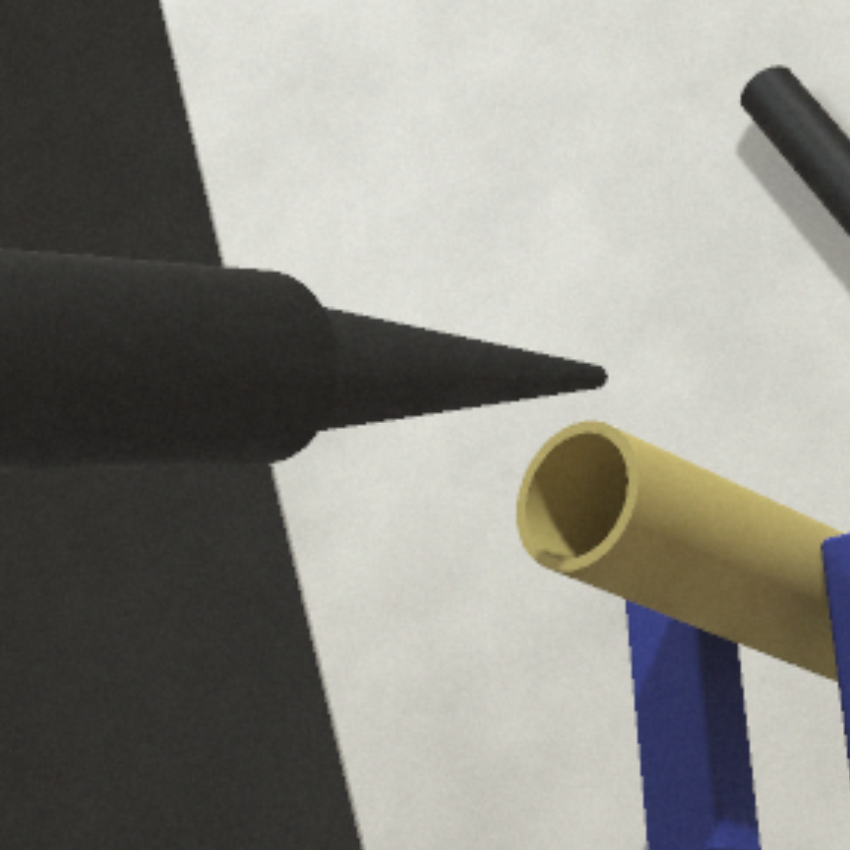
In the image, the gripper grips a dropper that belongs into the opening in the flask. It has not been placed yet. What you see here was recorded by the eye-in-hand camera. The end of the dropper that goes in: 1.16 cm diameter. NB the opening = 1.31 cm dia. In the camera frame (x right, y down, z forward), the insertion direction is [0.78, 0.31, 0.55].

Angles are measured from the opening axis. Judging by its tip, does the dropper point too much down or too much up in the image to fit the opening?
up

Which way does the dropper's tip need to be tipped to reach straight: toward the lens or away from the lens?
Toward the lens, by 16°.

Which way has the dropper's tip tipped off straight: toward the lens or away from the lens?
Away from the lens, by 16°.

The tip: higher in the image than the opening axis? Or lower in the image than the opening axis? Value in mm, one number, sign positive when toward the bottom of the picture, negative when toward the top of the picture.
-11.6
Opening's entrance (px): [575, 495]
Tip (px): [597, 376]
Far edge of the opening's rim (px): [533, 474]
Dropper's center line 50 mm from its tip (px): [266, 367]
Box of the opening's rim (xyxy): [526, 433, 627, 558]
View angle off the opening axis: 45°
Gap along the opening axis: 3.2 mm
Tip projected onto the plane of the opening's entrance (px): [618, 386]
